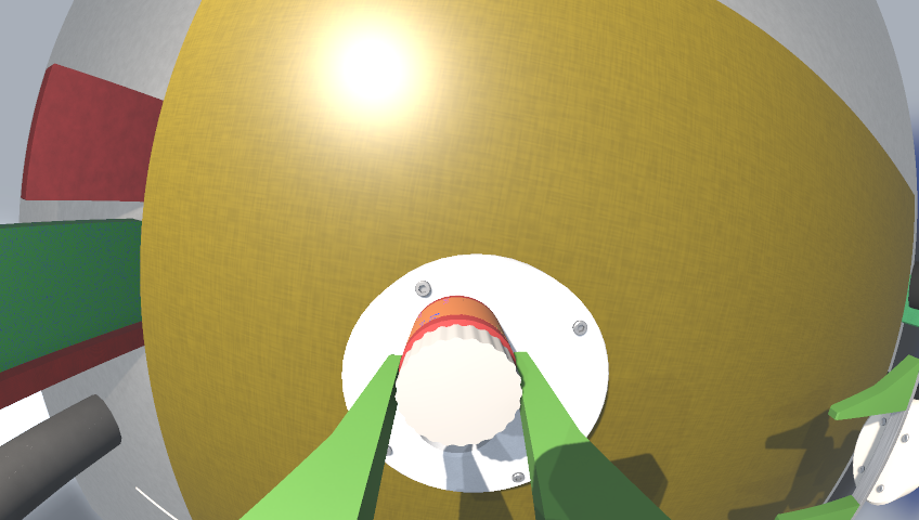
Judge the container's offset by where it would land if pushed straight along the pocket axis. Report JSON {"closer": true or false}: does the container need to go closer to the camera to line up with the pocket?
{"closer": false}
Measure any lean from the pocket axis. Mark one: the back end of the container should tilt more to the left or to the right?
left
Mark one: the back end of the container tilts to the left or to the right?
right
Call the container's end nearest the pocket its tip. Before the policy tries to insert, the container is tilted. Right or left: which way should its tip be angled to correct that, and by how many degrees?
Right, 2 degrees
